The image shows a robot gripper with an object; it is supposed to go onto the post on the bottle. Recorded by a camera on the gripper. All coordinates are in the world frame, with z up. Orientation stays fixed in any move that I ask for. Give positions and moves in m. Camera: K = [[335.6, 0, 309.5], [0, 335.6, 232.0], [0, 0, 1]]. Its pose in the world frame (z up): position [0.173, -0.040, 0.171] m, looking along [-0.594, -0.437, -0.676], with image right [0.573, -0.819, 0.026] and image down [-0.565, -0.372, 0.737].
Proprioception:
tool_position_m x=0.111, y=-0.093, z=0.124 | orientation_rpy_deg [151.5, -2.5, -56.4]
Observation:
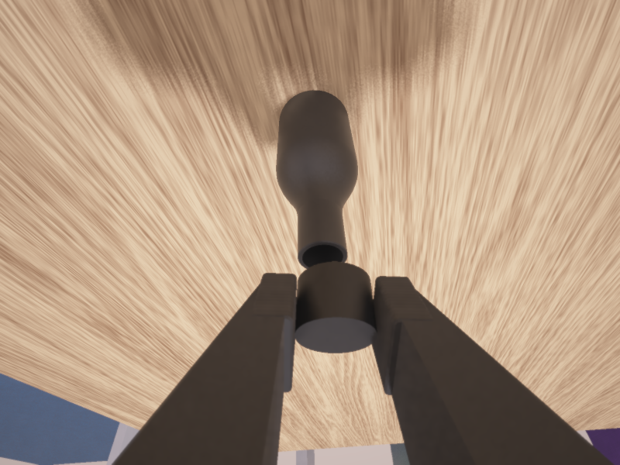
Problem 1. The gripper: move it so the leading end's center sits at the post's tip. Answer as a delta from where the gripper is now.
x=-0.002, y=0.002, z=-0.010

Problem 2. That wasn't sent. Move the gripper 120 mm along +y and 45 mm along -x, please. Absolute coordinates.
x=0.066, y=0.027, z=0.124
